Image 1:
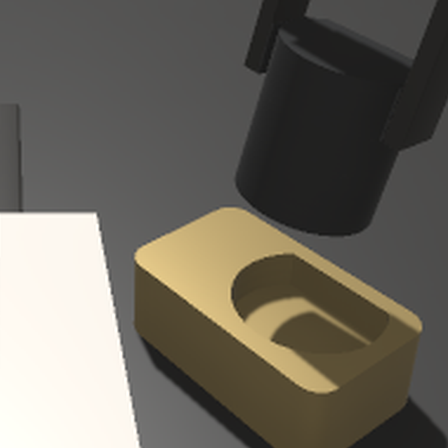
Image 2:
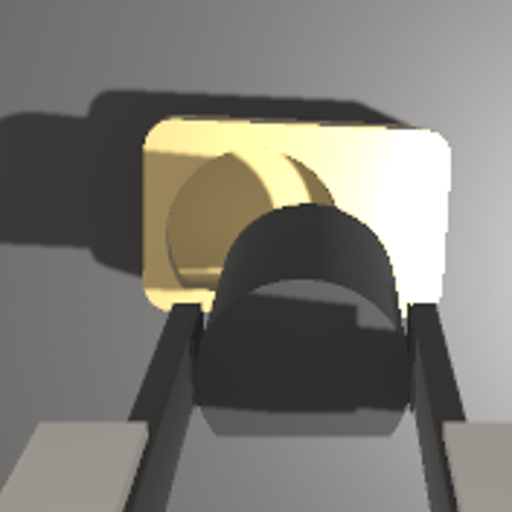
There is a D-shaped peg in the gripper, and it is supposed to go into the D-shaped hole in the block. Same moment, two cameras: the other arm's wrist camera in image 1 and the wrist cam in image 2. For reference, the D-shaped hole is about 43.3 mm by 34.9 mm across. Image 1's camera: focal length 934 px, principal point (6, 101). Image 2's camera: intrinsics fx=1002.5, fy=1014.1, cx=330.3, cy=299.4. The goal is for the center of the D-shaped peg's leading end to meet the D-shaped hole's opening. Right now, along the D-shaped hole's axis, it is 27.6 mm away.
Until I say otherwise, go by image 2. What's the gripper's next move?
Swing the D-shaped peg's back end 6 degrees right and 9 degrees toward the top of the picture, pivoting on its leading end. Roll it 3 degrees clockwise, as seen from its back end. Shift the D-shaped peg 11 mm left and 7 mm toward the top of the picture. Then guide it straight in.
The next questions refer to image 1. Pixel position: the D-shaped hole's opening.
(308, 300)
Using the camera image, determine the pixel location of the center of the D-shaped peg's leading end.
(302, 195)
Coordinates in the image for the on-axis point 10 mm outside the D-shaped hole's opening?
(311, 272)
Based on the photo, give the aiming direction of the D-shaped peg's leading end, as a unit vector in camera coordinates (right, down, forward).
[-0.14, 0.87, 0.46]
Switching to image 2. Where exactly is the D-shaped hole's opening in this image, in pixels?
(254, 238)
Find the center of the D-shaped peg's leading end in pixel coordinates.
(308, 288)
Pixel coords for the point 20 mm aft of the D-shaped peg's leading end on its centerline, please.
(306, 324)
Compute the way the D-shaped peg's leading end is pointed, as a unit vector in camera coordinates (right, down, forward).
[0.00, -0.37, 0.93]
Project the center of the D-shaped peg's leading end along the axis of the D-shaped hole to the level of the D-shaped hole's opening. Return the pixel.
(298, 264)
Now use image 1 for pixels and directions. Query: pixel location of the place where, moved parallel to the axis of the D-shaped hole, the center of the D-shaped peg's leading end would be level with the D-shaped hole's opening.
(293, 272)
